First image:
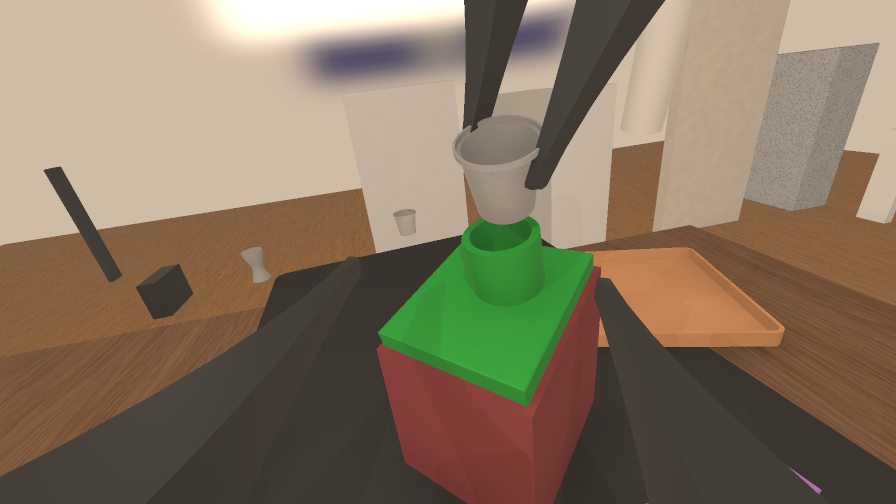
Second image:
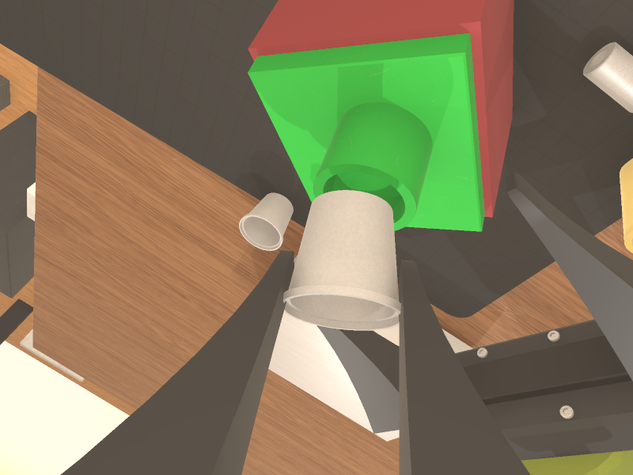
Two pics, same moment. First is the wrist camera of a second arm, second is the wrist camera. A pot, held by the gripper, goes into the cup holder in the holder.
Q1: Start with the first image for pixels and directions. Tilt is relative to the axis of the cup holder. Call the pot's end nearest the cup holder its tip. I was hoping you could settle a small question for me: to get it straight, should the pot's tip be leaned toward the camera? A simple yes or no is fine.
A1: Yes
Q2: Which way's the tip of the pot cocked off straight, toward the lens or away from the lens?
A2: Away
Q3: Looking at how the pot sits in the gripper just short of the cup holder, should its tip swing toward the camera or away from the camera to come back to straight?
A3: Its tip should swing 13° toward the camera.
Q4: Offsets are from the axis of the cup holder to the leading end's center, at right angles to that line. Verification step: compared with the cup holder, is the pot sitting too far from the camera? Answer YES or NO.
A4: YES
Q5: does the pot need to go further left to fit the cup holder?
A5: yes
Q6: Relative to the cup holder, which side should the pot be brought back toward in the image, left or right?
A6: Left
